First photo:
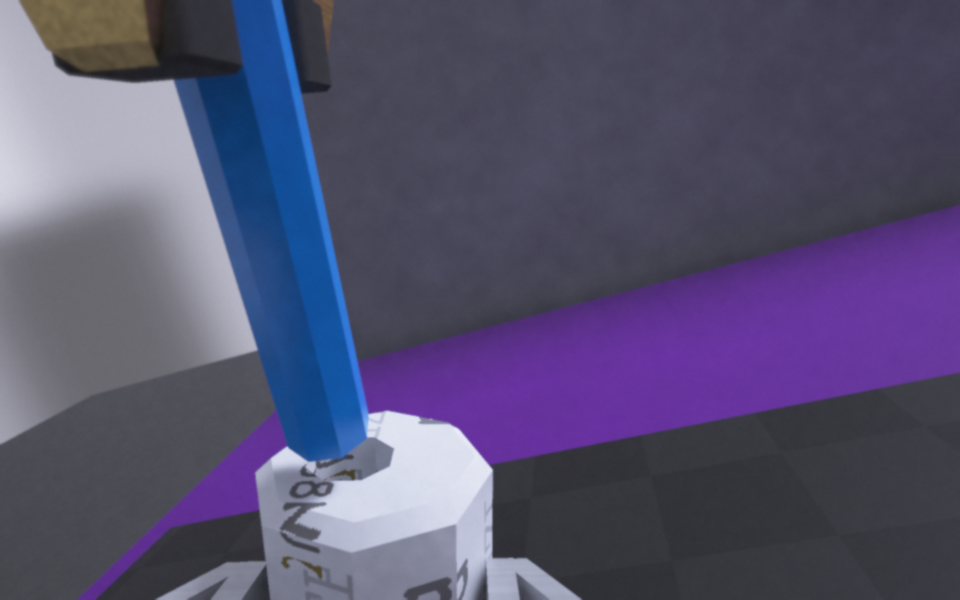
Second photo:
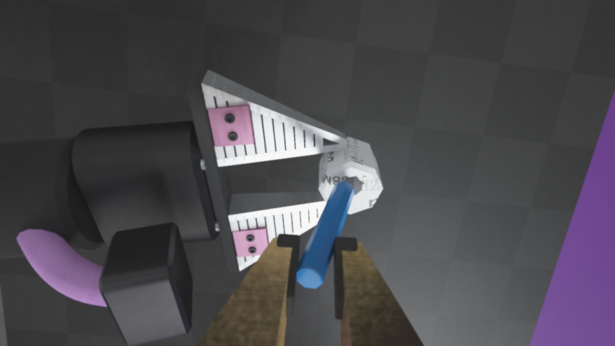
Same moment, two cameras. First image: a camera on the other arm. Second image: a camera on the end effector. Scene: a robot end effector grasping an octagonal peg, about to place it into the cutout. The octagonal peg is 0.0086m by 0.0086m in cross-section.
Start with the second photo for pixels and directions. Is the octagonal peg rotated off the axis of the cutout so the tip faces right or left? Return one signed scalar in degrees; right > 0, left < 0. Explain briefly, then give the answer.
Tip at (344, 189)
50 mm back along its center line: (312, 268)
If it were straight, that would be at (351, 280)
The difference has a component of 38.0 px left
At about 3.17 px/mm, that's 38.0 / 3.17 = 12.0 mm
Its rear end leans asin(12.0 / 50) = 14° that way, so its tip points right
=> 14
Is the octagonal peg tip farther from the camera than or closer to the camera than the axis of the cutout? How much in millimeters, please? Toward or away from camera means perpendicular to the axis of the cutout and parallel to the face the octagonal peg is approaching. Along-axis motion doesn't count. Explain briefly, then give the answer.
The second photo: tip at (344, 189), cutout at (351, 186)
The first photo: tip at (330, 435), cutout at (351, 457)
Let g be the gap along the axis, d the offset away from the second photo's camera, and s the offset to the right in the second photo
s ≈ -3.2 mm
In the second photo it looks 1.2 mm out along the axis: 0.56 g + 0.83 d + 0.01 s = 1.2
In the first photo it looks 2.7 mm out along the axis: 0.87 g - 0.07 d + 0.5 s = 2.7
Solving: g = 4.8 mm, d = -1.8 mm
=> 1.8 mm closer
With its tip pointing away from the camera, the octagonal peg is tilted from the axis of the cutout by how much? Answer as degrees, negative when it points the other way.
5
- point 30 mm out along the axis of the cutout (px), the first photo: (334, 208)
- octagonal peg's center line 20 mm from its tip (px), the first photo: (290, 279)
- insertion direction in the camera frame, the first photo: [0.00, 0.96, 0.27]
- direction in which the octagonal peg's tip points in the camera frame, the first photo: [0.07, 0.86, 0.50]
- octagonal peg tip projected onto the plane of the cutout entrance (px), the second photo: (343, 183)
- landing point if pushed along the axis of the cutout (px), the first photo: (333, 472)
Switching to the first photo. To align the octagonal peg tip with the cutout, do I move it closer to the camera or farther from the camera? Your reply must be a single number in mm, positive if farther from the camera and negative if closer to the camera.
2.9
